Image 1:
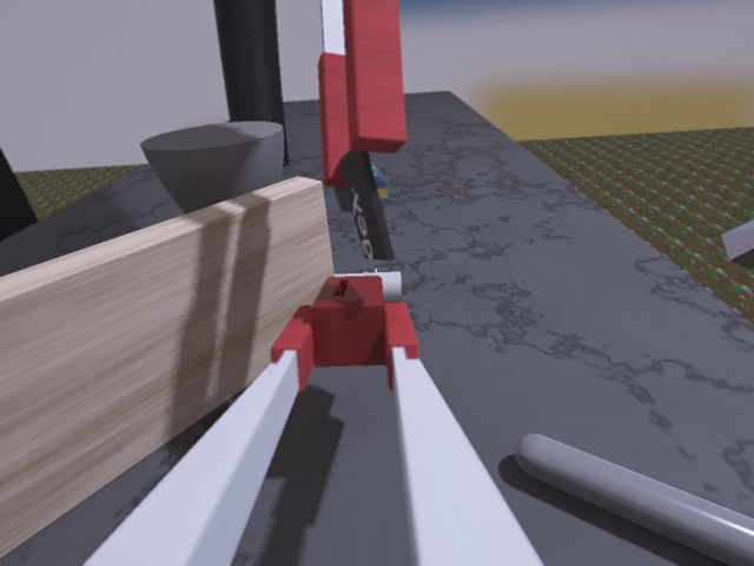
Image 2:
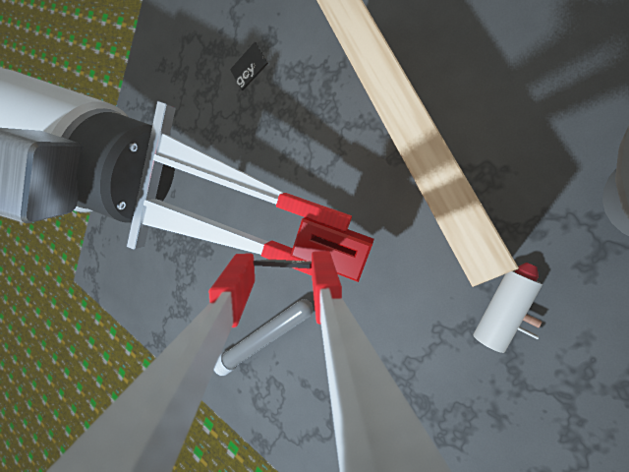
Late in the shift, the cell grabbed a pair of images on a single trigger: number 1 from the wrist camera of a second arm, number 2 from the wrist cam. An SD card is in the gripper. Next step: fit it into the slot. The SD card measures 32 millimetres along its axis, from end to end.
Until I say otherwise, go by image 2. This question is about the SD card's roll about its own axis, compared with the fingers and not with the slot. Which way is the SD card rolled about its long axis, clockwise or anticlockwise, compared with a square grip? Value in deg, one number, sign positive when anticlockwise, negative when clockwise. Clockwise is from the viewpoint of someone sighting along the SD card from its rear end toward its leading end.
-4.6
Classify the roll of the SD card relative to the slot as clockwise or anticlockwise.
anticlockwise
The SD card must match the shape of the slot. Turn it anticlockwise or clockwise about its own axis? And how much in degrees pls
17.4° clockwise
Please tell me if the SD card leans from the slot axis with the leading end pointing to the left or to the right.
left
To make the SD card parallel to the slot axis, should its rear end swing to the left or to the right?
left
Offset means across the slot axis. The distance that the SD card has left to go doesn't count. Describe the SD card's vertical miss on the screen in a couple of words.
Too far down
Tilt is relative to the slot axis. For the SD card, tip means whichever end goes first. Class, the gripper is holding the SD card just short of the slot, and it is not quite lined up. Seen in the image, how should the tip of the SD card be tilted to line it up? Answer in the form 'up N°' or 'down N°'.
up 11.0°
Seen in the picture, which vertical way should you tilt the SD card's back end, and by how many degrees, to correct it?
Down, 11.0°
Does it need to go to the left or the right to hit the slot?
right
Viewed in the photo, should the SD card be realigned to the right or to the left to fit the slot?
Right
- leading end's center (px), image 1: (378, 258)
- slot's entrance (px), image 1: (341, 286)
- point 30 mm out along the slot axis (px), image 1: (337, 196)
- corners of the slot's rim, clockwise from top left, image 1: (340, 279), (348, 278), (343, 295), (334, 295)
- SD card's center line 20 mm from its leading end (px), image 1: (361, 192)
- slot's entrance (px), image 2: (333, 245)
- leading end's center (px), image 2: (293, 262)
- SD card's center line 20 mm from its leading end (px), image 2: (286, 263)
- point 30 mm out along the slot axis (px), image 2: (321, 257)
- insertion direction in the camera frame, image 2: [0.21, -0.14, 0.97]
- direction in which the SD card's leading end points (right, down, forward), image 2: [0.10, 0.05, 0.99]
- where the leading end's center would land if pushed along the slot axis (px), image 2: (299, 257)
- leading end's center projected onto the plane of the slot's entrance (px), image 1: (379, 296)
